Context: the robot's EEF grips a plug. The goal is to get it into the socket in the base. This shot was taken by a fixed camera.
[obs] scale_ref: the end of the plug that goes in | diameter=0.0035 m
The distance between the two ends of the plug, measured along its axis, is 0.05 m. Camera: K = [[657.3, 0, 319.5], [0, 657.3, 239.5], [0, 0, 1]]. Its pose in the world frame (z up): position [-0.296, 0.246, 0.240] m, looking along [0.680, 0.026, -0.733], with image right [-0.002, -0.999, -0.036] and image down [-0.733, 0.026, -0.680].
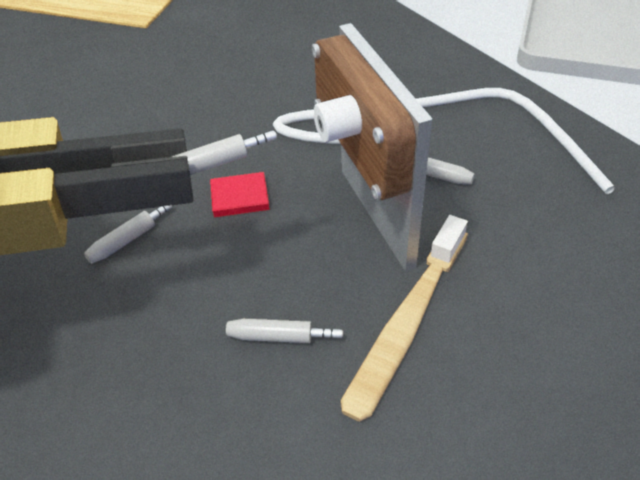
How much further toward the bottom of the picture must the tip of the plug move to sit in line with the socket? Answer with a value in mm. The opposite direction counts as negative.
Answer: 0

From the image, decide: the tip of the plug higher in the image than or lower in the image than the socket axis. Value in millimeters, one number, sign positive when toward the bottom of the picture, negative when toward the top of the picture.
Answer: 0

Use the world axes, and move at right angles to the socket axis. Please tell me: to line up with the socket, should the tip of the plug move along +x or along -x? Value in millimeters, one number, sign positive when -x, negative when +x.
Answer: 1

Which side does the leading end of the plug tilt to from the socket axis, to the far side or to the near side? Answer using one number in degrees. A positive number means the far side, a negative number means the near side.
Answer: -3

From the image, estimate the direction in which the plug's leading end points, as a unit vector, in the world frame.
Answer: [0.36, -0.93, 0.08]

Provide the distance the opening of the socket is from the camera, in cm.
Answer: 27.6 cm

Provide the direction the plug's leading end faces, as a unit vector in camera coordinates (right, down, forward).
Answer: [0.93, -0.34, 0.16]

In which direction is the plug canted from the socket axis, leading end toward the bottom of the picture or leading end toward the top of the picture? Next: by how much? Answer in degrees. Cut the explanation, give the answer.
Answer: Up, 3°

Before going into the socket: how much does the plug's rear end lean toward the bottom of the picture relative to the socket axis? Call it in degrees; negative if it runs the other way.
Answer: 3

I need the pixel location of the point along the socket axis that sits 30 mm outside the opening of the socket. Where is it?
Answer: [251, 142]

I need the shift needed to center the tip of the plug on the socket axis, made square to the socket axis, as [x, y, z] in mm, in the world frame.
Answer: [-1.2, -0.5, 0.4]

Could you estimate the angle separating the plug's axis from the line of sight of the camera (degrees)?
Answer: 81°

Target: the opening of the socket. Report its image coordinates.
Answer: [320, 123]

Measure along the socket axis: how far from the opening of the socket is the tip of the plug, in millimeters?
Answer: 19 mm

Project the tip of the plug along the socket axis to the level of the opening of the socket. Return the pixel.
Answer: [319, 122]

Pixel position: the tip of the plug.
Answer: [275, 134]
